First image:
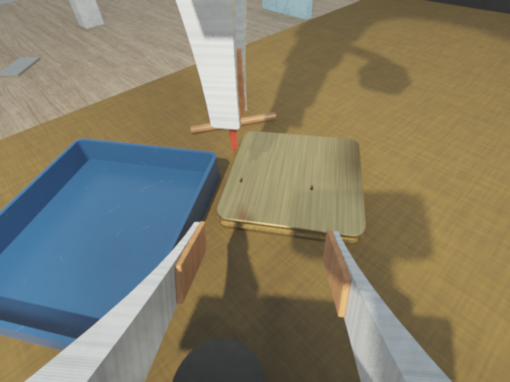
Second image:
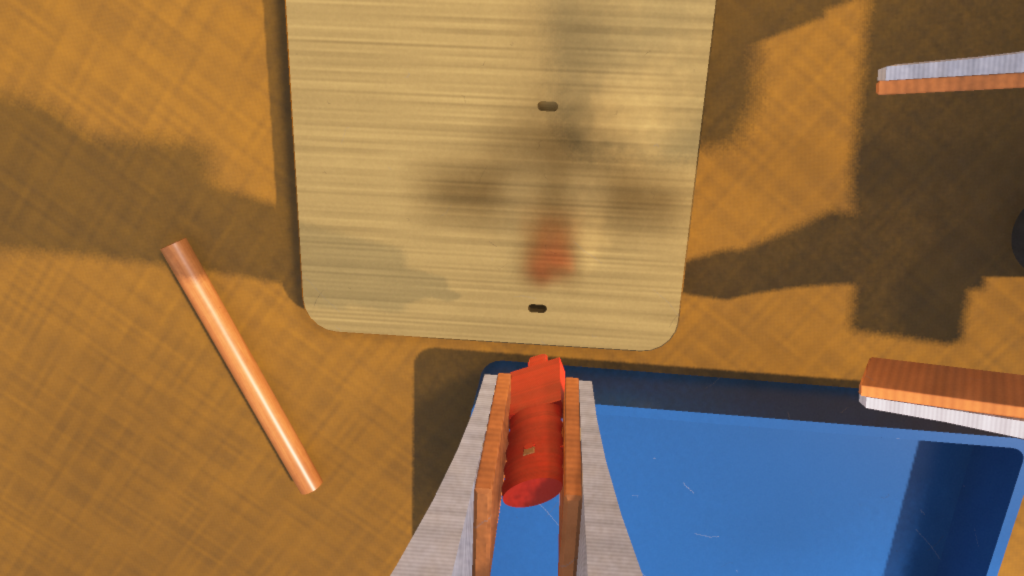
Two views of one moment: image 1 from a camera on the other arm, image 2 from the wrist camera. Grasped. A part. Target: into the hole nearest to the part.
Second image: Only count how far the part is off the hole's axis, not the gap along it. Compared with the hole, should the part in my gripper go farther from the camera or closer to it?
It should go closer to the camera.
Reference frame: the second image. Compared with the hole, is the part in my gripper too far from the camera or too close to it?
It's too far from the camera.
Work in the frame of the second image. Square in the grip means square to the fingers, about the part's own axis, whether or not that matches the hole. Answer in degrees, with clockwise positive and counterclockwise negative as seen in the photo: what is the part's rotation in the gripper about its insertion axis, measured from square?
-22°
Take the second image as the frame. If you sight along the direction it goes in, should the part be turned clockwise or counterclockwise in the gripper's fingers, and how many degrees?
Clockwise, 22 degrees
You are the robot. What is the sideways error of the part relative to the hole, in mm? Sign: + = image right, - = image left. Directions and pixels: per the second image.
+1.3 mm
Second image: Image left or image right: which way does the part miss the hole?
Image right
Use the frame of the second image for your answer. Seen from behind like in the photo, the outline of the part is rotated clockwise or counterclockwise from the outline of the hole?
counterclockwise
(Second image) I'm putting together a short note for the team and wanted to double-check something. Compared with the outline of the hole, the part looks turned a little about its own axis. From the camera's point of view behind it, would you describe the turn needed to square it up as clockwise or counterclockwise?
Clockwise
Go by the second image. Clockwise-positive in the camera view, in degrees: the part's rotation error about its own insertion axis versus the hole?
-22°
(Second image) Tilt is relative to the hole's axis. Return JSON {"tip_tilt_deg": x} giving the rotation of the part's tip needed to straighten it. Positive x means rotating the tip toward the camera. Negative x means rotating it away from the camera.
{"tip_tilt_deg": 2}
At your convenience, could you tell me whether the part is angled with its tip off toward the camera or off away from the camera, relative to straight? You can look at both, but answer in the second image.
Away
